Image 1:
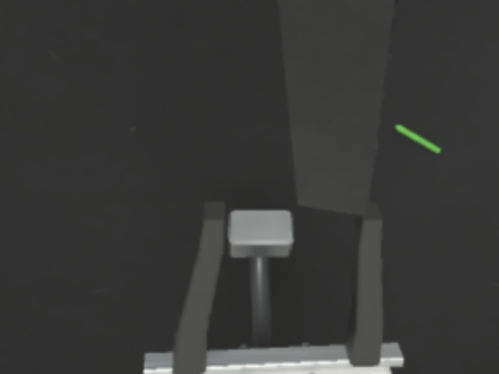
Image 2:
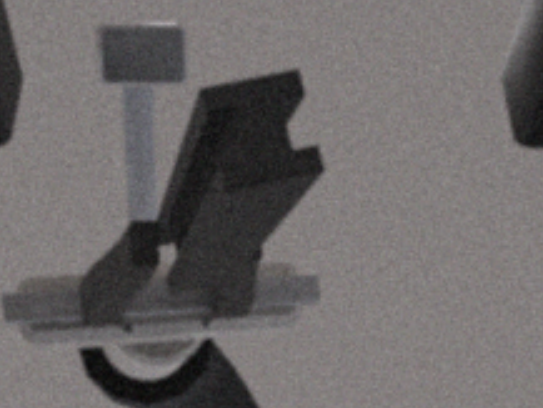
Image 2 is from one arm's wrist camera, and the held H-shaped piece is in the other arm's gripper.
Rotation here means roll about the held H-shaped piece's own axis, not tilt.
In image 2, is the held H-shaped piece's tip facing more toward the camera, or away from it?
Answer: Toward
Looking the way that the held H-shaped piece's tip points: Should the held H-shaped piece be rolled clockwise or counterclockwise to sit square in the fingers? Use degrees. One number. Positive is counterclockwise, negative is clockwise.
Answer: 10
